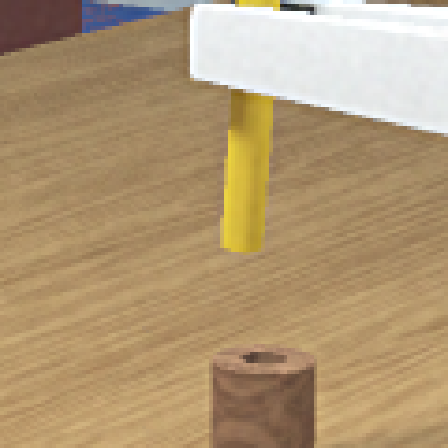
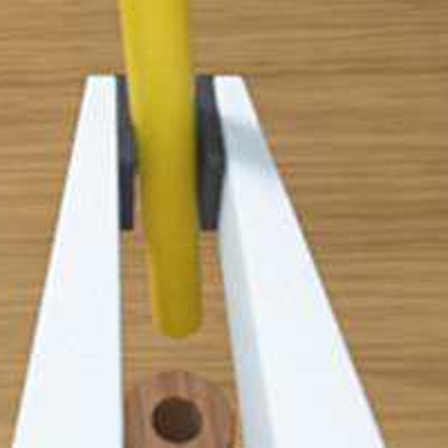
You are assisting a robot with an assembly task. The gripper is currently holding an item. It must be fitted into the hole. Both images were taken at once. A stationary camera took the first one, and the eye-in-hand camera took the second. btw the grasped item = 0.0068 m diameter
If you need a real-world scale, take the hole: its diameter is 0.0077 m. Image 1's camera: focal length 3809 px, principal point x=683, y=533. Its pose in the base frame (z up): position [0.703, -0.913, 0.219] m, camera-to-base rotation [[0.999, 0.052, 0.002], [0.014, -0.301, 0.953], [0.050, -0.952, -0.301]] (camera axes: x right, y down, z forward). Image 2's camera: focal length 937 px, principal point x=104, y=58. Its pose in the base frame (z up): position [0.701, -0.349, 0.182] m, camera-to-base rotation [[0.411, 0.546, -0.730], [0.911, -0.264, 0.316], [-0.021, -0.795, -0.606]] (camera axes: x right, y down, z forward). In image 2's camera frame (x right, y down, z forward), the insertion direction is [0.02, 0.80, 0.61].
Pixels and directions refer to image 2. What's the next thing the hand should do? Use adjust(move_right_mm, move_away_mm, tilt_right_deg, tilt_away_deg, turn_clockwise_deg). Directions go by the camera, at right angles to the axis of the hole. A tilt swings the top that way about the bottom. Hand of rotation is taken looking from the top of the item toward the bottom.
adjust(0.5, -4.4, 4, 6, 0)
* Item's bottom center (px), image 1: x=242, y=245
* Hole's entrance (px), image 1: x=263, y=357
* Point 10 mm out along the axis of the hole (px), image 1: x=265, y=299
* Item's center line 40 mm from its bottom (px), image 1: x=257, y=10
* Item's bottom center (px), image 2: x=177, y=316
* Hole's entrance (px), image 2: x=176, y=420
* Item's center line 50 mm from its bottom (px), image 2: x=158, y=55
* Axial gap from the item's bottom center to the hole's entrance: 18.4 mm
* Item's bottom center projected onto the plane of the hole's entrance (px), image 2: x=174, y=393
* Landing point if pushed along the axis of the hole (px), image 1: x=240, y=353
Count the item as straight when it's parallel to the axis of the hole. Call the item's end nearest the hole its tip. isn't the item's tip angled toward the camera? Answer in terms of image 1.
no
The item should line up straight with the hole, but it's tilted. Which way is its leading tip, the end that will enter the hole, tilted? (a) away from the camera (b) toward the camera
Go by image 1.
a
